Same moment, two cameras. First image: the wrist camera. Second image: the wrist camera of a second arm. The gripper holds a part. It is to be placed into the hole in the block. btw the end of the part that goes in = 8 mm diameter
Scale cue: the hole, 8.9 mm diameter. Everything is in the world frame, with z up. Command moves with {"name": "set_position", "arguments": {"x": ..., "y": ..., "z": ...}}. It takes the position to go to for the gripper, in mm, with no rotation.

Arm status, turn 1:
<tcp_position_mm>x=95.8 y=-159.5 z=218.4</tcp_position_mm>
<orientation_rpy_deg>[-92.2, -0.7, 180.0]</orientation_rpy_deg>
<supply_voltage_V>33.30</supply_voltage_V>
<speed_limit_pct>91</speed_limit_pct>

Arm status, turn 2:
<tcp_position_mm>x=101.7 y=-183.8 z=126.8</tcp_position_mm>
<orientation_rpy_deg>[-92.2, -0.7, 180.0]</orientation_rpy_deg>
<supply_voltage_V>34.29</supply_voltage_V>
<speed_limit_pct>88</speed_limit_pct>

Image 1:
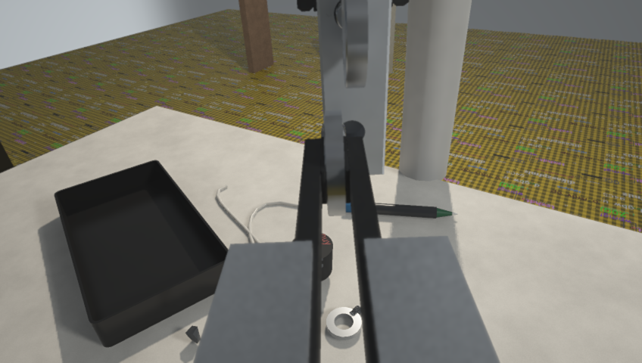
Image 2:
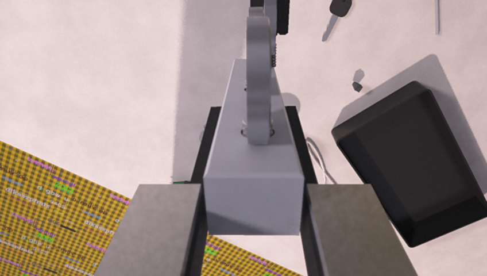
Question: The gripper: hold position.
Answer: {"name": "set_position", "arguments": {"x": 101.7, "y": -183.8, "z": 126.8}}
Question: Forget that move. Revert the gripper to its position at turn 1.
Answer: {"name": "set_position", "arguments": {"x": 95.8, "y": -159.5, "z": 218.4}}
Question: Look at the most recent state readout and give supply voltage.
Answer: 34.29 V
